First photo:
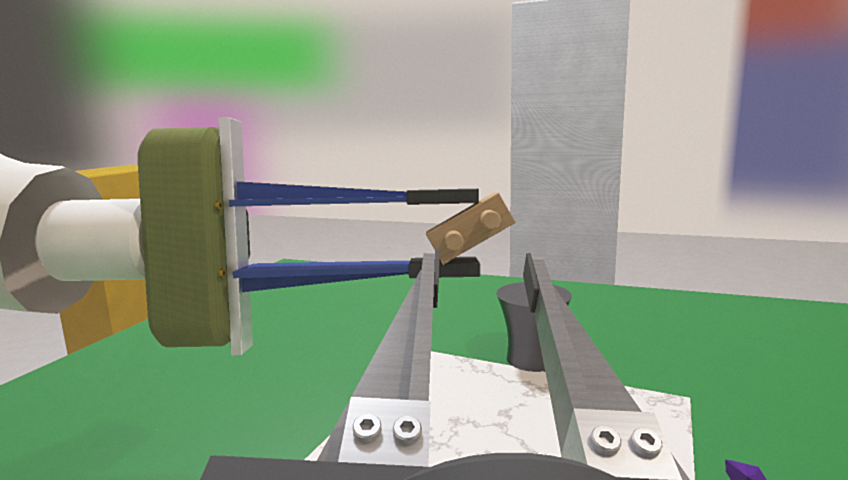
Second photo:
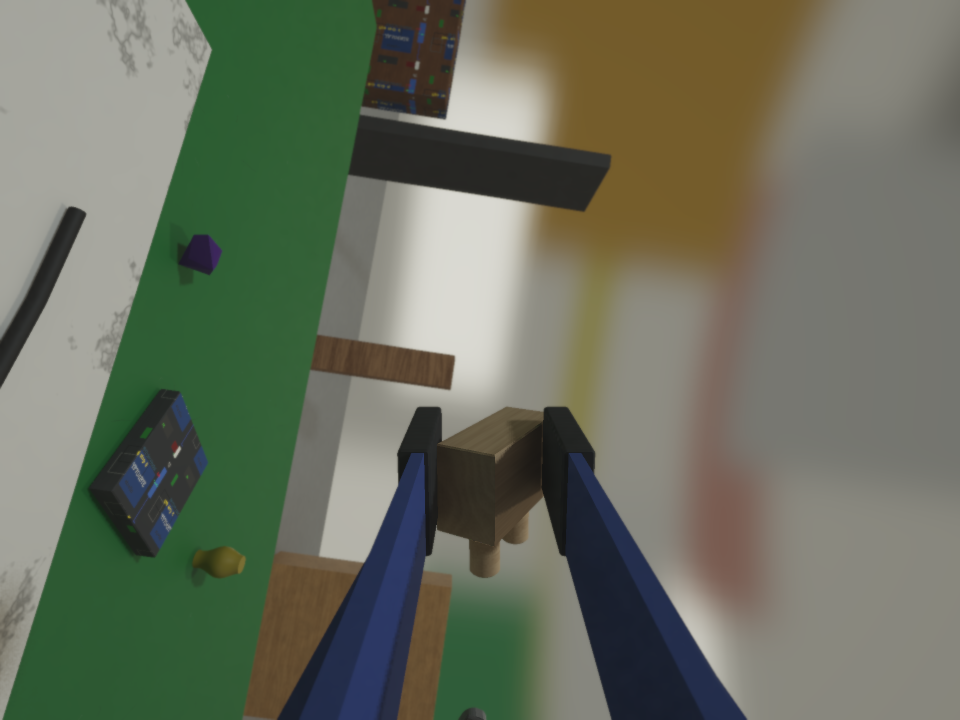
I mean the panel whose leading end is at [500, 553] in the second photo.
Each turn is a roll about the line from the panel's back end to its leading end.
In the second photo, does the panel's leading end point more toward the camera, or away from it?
Away
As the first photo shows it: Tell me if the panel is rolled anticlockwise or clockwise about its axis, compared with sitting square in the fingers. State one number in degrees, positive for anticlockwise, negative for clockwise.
29
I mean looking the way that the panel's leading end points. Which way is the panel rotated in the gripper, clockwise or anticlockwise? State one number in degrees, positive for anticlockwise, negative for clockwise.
-29
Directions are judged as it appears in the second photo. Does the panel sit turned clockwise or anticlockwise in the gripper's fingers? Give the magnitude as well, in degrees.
Clockwise, 29°
